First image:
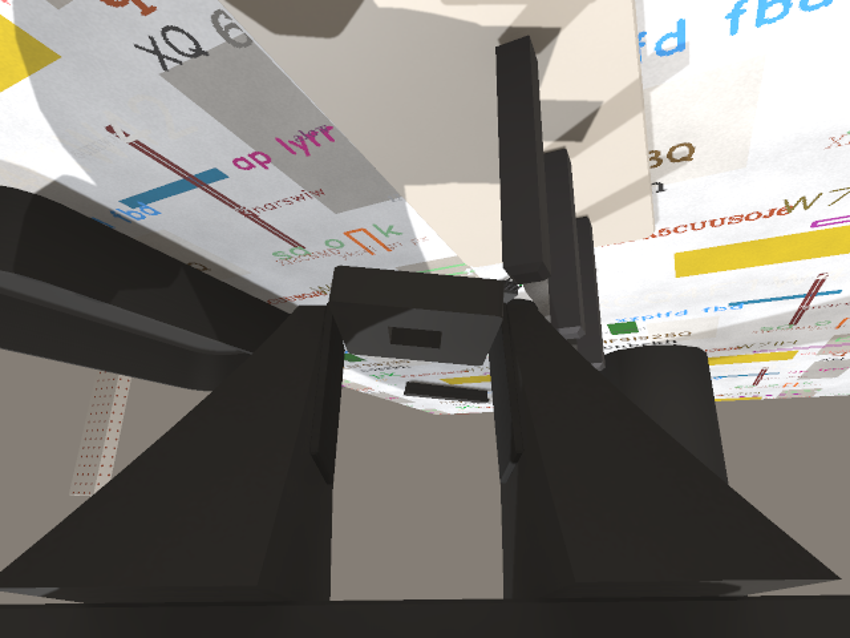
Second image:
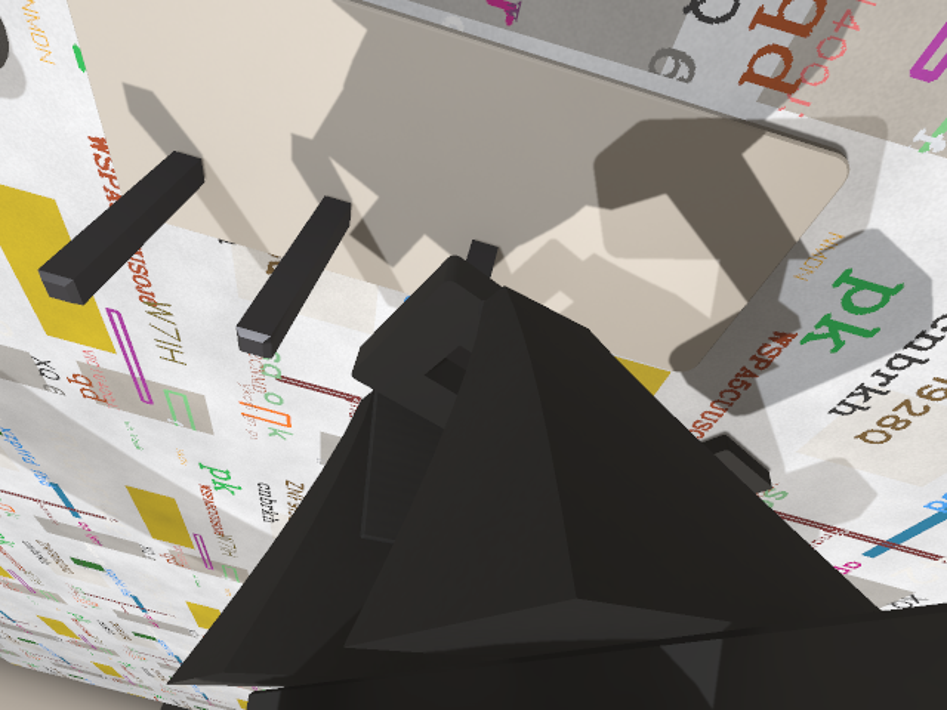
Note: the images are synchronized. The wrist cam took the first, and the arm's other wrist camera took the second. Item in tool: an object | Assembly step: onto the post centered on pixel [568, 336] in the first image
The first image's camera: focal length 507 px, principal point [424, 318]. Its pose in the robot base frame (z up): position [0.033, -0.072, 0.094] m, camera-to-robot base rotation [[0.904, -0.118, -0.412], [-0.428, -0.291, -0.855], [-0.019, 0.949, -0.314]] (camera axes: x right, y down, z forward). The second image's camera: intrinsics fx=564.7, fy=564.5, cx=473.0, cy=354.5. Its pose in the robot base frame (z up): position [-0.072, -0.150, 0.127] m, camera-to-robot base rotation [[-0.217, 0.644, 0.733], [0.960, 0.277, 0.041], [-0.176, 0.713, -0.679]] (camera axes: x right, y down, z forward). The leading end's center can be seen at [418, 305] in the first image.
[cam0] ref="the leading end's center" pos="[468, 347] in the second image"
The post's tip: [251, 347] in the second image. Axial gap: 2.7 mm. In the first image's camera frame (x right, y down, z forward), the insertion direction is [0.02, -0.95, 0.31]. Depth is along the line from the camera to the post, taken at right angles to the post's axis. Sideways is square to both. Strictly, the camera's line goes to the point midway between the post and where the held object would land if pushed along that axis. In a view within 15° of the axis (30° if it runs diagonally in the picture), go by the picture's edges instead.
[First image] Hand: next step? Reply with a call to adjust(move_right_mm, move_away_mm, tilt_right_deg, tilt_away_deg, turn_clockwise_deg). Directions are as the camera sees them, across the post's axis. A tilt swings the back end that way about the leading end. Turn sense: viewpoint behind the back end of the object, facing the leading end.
adjust(29.5, 31.7, 4, 4, -26)
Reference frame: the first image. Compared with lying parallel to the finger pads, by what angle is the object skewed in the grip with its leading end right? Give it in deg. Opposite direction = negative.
6
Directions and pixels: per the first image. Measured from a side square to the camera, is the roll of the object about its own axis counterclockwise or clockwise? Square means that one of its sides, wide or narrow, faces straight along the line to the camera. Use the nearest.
Counterclockwise
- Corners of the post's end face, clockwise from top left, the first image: [557, 334], [576, 332], [580, 337], [561, 339]
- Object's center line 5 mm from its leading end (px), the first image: [415, 331]
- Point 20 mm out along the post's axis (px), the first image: [575, 425]
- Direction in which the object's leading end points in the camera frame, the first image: [0.09, -0.93, 0.37]
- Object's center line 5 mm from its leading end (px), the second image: [465, 369]
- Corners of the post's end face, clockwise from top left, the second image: [239, 336], [262, 342], [263, 357], [241, 351]
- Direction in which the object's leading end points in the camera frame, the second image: [0.09, -0.71, 0.70]
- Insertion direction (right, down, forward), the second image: [0.18, -0.71, 0.68]
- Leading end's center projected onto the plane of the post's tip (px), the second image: [471, 335]
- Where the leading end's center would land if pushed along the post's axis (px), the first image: [418, 291]
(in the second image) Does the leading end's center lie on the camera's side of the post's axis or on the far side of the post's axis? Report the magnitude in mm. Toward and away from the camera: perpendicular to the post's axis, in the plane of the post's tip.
27.2 mm to the camera's side
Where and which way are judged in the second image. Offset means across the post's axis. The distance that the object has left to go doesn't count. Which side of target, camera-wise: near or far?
Near.
